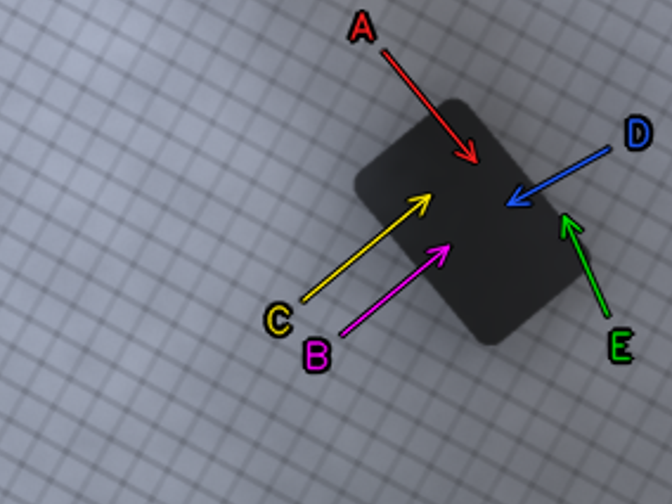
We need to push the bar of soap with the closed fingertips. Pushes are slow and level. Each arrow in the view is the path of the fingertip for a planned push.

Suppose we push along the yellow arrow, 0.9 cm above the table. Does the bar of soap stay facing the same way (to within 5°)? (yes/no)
no
